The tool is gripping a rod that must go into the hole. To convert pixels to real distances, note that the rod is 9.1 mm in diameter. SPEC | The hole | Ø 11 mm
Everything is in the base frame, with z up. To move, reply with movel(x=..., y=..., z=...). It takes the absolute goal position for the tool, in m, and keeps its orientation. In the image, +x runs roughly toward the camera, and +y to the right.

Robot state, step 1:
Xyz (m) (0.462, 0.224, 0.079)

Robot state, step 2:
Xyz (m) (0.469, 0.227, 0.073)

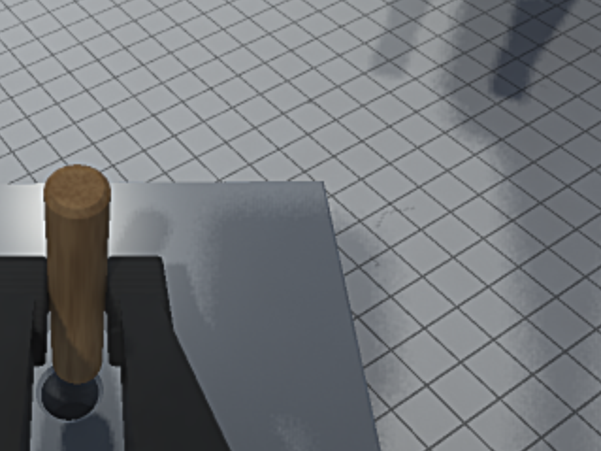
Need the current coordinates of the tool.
(0.469, 0.227, 0.073)

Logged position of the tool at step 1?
(0.462, 0.224, 0.079)

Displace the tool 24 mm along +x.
movel(x=0.493, y=0.227, z=0.073)
